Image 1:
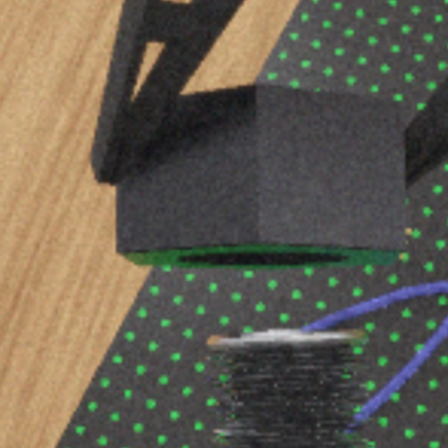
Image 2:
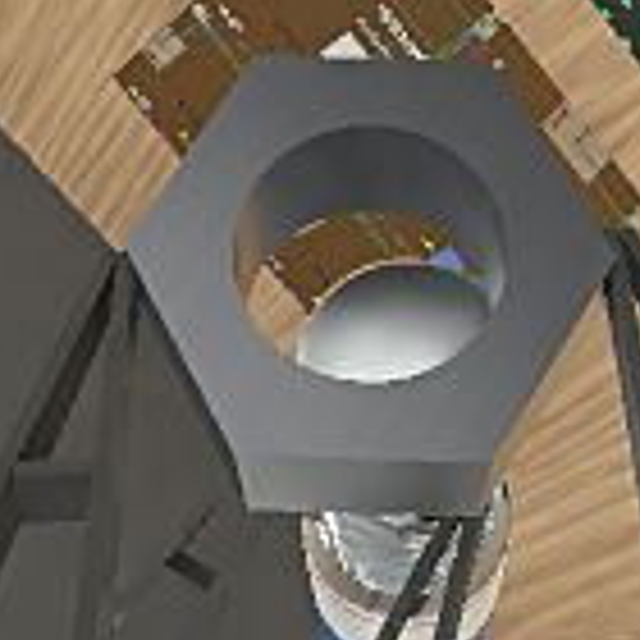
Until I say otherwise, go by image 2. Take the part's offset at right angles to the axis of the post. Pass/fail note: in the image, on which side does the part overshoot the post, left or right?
Left
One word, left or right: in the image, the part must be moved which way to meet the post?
right
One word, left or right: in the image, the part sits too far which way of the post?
left
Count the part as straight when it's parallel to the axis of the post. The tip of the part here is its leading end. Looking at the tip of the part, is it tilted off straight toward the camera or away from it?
Away
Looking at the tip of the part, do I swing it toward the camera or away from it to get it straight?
Toward
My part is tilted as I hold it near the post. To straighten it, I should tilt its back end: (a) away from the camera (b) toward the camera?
a
